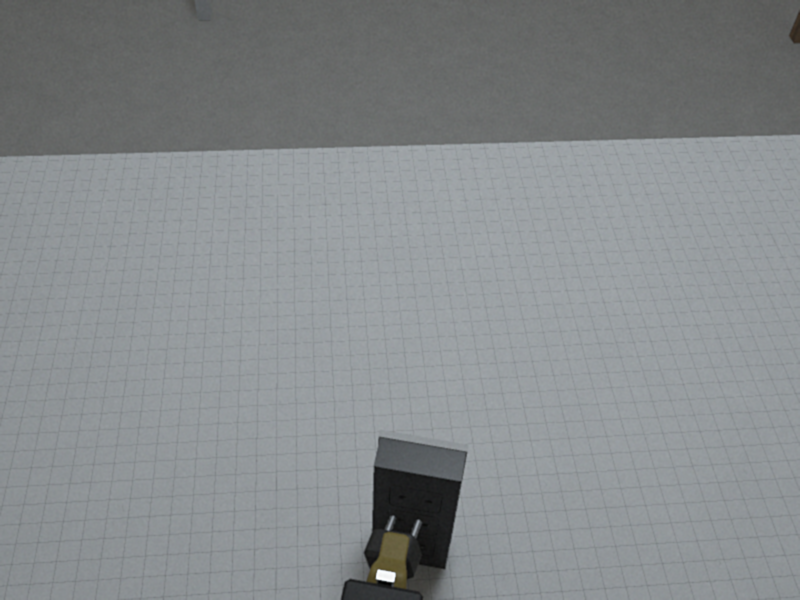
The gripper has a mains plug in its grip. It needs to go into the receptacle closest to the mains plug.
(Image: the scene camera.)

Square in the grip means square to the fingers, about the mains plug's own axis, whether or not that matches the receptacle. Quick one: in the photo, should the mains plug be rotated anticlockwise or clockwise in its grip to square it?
It should be rotated clockwise in its grip.
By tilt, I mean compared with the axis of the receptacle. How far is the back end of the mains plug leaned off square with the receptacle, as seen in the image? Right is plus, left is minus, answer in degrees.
-8.8°
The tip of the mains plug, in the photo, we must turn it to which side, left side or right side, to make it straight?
left
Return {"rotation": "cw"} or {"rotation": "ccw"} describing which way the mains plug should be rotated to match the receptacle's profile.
{"rotation": "cw"}
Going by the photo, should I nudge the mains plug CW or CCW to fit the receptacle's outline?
Nudge it 15.3° CW.
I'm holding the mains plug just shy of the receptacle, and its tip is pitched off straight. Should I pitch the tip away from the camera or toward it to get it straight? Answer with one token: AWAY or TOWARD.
TOWARD
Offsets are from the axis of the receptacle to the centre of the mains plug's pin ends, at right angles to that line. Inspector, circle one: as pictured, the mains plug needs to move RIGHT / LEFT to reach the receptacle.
Right
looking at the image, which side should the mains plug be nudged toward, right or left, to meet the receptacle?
right
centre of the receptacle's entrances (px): (415, 499)
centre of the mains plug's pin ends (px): (405, 519)
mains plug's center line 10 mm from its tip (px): (401, 531)
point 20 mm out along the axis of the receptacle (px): (410, 525)
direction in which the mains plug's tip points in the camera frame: [0.32, -0.64, 0.70]
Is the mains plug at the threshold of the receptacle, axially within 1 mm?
no
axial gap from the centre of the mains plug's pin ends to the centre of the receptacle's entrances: 16.1 mm
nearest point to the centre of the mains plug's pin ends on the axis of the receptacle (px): (411, 520)
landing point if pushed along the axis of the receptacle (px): (409, 498)
